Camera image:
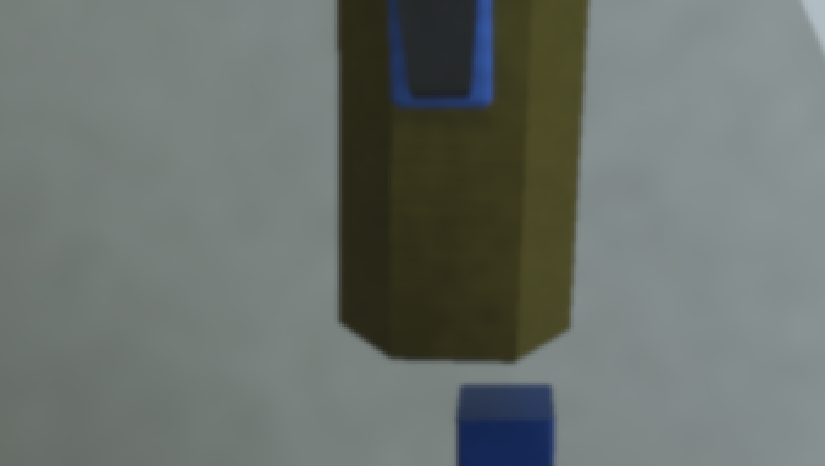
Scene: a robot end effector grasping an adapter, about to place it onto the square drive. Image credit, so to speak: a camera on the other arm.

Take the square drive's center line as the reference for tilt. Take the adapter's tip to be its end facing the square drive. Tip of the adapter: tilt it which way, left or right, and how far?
2.7° to the right
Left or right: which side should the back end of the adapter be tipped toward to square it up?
Left
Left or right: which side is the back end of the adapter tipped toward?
Right
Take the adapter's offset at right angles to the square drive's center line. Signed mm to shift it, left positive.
-4.9 mm
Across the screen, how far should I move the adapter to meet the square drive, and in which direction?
4.9 mm to the right
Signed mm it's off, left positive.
4.9 mm
